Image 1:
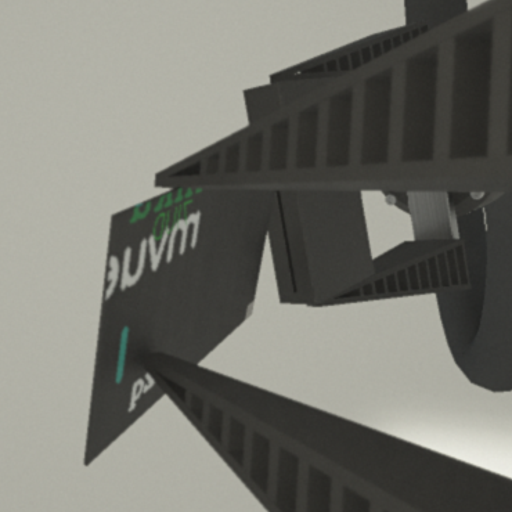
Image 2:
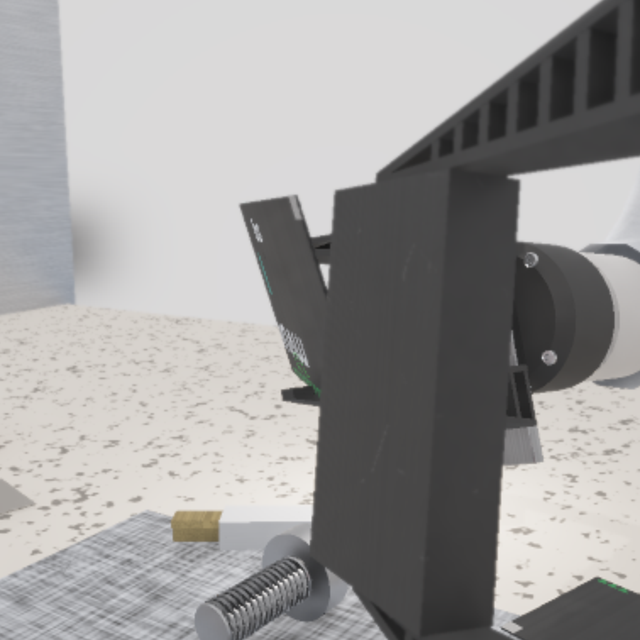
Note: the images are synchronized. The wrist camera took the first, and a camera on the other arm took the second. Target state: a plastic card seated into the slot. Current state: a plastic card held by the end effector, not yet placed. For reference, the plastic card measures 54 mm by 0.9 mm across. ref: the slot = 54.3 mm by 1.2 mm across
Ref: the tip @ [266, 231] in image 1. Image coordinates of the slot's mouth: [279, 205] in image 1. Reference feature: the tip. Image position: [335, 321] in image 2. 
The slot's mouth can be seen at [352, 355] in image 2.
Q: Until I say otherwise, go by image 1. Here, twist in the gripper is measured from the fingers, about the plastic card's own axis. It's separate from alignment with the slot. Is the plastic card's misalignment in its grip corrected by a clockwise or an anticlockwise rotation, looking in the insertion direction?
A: Anticlockwise

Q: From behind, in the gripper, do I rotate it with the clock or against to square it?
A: against

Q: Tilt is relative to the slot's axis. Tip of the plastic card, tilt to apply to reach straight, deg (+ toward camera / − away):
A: 11°

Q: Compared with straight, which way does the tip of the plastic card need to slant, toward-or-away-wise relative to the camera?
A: Toward the camera

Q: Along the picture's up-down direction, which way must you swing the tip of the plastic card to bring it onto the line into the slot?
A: Downward

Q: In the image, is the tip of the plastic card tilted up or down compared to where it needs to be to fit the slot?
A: up

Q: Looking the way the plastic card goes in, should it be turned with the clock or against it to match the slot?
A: Against it

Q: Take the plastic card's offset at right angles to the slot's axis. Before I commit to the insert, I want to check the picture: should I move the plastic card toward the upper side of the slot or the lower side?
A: Move it toward the upper side in the picture.

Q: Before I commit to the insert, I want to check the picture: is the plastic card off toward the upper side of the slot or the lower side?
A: It's off toward the lower side in the picture.

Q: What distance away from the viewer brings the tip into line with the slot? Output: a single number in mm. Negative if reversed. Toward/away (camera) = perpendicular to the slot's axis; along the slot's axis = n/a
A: 0.2

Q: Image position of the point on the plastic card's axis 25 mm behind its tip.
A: [230, 256]

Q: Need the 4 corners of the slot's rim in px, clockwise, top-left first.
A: [263, 122], [266, 121], [296, 289], [292, 288]

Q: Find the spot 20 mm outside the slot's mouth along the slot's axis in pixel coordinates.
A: [241, 218]

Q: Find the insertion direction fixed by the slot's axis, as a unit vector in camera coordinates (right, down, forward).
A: [0.70, -0.15, 0.70]

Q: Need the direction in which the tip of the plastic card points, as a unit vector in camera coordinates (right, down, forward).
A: [0.53, -0.19, 0.83]

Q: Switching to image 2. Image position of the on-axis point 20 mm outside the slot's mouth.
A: [309, 346]

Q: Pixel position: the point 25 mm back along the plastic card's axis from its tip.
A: [309, 309]

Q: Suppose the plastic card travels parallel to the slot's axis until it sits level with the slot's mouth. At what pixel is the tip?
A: [361, 325]

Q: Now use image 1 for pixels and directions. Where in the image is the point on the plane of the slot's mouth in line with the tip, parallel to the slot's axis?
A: [287, 224]

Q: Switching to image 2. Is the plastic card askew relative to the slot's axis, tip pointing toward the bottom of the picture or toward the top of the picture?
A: Down

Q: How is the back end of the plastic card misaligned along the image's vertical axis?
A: Tilted up
